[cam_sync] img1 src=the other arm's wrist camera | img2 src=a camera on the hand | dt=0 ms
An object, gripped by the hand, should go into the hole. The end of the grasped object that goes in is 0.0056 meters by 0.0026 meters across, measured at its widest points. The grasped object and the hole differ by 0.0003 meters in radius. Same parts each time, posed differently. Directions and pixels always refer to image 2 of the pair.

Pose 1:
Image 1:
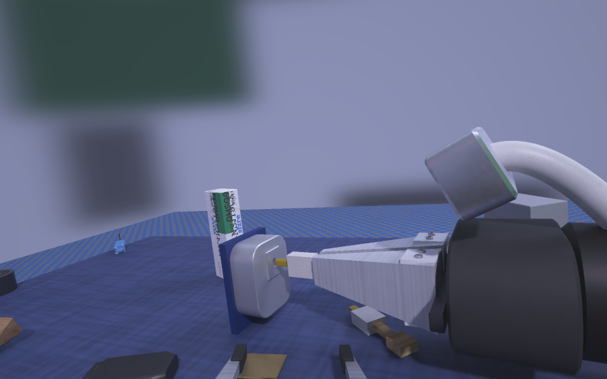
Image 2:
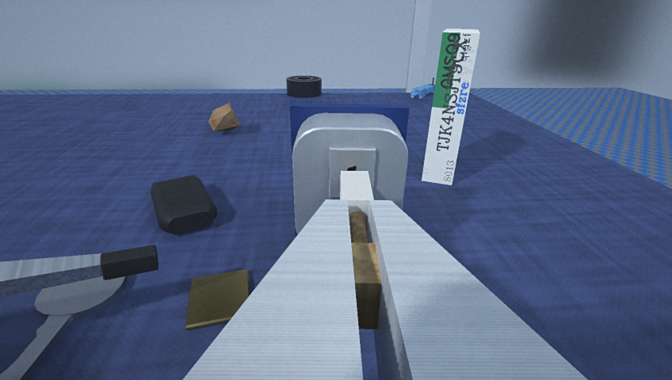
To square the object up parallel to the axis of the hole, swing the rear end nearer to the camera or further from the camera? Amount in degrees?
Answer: 0°

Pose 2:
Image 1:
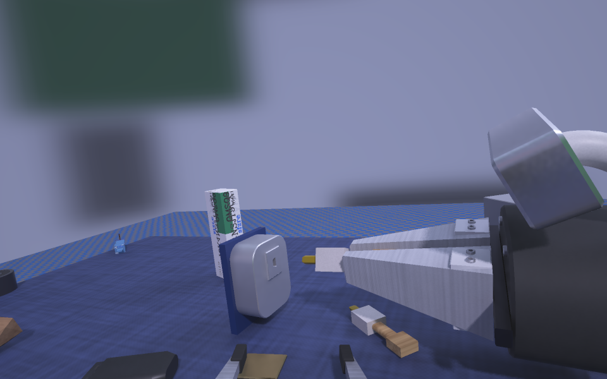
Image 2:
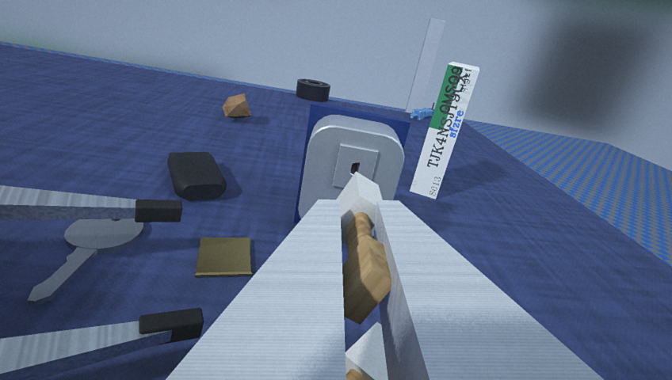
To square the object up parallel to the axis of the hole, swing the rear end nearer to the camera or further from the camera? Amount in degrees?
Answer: Further, 3°
